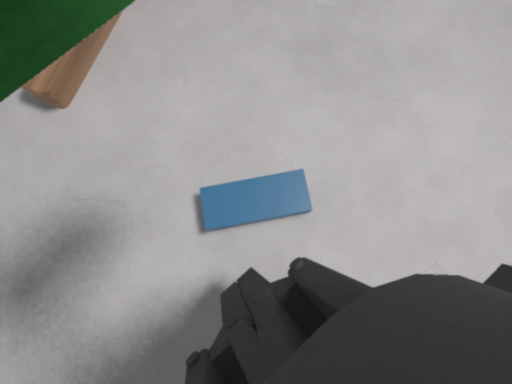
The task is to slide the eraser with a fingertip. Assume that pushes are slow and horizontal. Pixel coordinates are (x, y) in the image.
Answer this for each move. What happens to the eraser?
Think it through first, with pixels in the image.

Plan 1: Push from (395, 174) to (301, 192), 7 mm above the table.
Center of mass: (255, 200)
The line of the push goes through the center of mass.
That leaves almost no lever to turn it.
Answer: It slides along with almost no turn.
